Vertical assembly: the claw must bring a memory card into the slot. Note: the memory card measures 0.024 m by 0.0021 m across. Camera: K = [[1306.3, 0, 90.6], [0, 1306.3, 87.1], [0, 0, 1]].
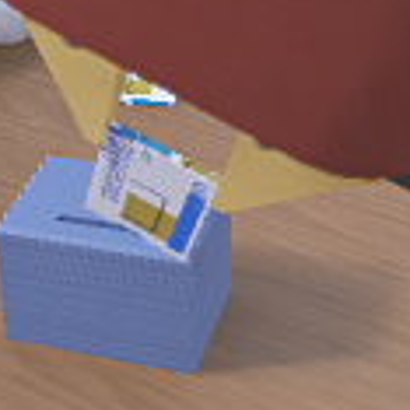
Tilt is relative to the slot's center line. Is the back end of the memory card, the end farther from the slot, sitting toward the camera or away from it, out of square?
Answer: Toward the camera
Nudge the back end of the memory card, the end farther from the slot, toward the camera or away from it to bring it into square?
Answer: Away from it
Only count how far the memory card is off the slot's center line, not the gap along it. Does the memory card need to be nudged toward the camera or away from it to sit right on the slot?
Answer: Away from it
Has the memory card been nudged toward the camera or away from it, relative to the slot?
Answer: Toward it
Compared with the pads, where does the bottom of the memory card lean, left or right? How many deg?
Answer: 0°
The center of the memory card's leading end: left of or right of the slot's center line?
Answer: Right
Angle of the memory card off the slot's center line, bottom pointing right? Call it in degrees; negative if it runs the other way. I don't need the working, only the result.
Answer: -11
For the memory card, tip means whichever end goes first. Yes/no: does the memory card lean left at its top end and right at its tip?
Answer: no
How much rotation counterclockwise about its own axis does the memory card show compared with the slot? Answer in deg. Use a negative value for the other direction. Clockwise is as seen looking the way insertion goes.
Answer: -7
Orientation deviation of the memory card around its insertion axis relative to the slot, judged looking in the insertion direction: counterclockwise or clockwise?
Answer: clockwise
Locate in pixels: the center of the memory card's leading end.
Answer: [135, 230]
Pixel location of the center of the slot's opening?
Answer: [107, 225]
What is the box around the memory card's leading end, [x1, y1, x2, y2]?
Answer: [83, 199, 188, 262]
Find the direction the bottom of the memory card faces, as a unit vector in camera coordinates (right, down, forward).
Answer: [-0.14, 0.56, 0.82]
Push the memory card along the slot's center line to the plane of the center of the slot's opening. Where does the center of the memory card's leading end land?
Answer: [138, 278]
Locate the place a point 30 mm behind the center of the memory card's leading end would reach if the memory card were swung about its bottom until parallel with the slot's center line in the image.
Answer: [128, 106]
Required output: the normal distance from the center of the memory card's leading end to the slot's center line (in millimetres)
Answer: 21.3 mm
